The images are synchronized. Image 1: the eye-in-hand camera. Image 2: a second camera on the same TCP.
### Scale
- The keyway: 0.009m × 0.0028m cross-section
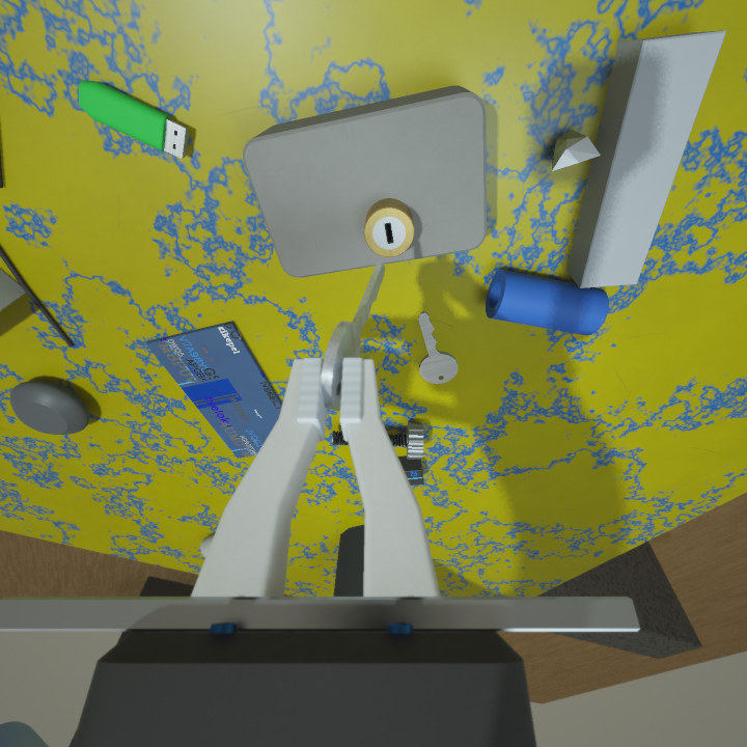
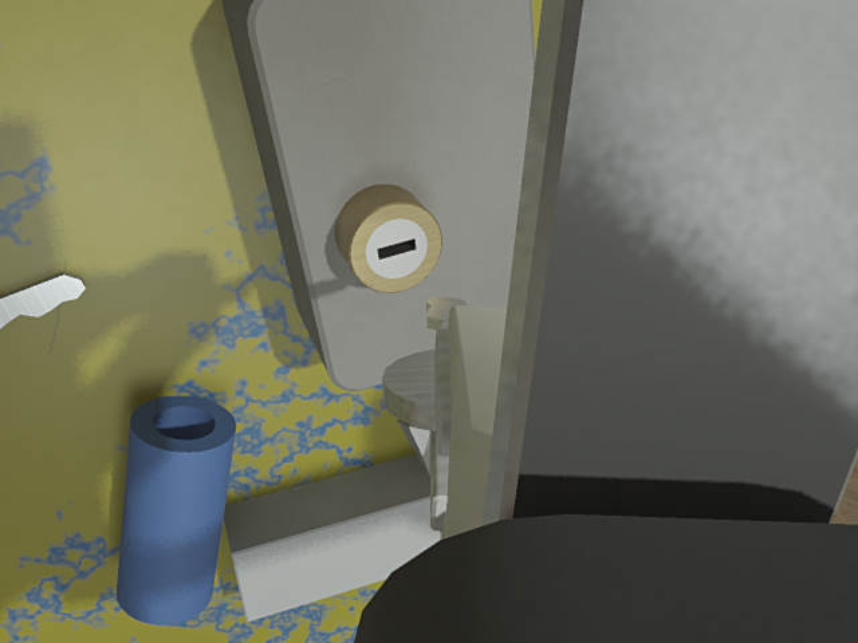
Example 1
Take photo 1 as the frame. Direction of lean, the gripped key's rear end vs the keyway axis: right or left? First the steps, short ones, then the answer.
Tip at (382, 268)
50 mm back along its center line: (339, 373)
If it were straight, that would be at (377, 346)
The difference has a component of 38.5 px left
At about 3.48 px/mm, that's 38.5 / 3.48 = 11.1 mm
Its rear end leans asin(11.1 / 50) = 13° that way, so its tip points right
So: left
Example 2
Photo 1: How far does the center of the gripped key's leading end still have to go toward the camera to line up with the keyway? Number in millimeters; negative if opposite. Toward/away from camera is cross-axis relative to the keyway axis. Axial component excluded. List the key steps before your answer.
Photo 1: tip at (382, 268), keyway at (389, 233)
Photo 2: tip at (440, 302), keyway at (396, 249)
Let g be the gap along the axis, d the offset away from photo 1's camera, and s the offset to the right in photo 1
s ≈ -2.2 mm
In photo 1 it looks 12.2 mm out along the axis: 0.34 g + 0.94 d + 0.02 s = 12.2
In photo 2 it looks 13.0 mm out along the axis: 0.49 g - 0.54 d + 0.68 s = 13.0
Solving: g = 31.4 mm, d = 1.7 mm
So: +1.7
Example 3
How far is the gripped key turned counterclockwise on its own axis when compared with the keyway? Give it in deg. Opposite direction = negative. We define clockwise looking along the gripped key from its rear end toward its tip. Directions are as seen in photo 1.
-10
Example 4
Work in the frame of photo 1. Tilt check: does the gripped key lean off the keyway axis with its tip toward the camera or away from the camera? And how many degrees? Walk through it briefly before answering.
Tip at (382, 268)
50 mm back along its center line: (339, 373)
If it were straight, that would be at (377, 346)
The difference has a component of 33.9 px away from the camera
At about 2.75 px/mm, that's 33.9 / 2.75 = 12.3 mm
Its rear end leans asin(12.3 / 50) = 14° that way, so its tip points toward the camera
So: 14° toward
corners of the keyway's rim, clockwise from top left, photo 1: (384, 223), (390, 222), (394, 242), (387, 244)
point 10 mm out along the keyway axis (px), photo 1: (388, 242)
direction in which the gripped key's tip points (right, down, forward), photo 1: [0.26, -0.78, 0.57]
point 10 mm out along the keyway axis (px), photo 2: (411, 267)
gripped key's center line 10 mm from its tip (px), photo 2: (447, 315)
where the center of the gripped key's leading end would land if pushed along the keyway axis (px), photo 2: (390, 240)
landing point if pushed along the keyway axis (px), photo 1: (383, 237)
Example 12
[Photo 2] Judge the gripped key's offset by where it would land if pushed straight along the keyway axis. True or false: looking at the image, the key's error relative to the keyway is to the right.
False
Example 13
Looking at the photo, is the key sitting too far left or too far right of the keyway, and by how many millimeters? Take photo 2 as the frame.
Too far left, 1.5 mm
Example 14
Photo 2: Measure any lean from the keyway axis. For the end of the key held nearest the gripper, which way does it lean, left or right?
left
